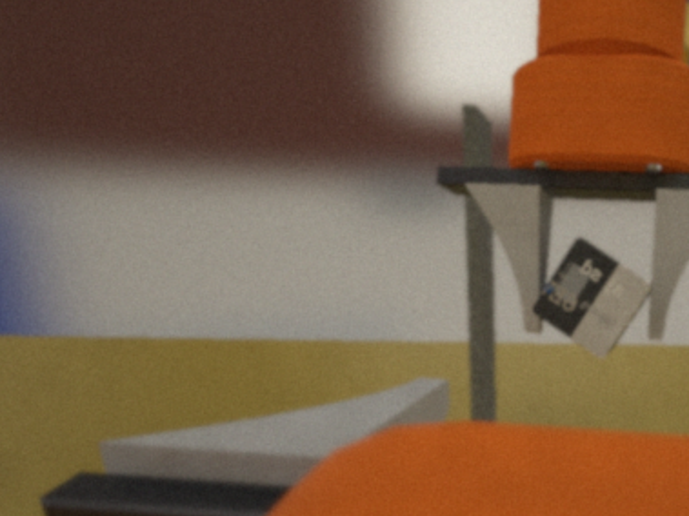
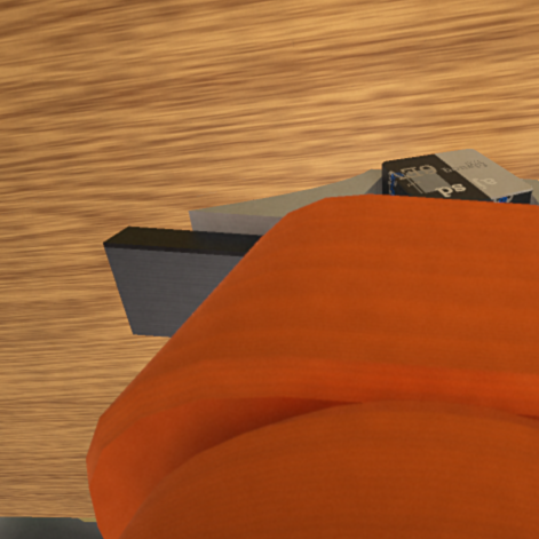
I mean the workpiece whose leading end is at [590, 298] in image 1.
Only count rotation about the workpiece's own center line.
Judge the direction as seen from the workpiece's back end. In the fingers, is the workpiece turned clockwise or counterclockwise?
Counterclockwise
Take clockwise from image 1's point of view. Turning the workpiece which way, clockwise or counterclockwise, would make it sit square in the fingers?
Counterclockwise
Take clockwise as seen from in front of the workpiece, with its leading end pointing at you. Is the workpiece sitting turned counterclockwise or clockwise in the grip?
Clockwise
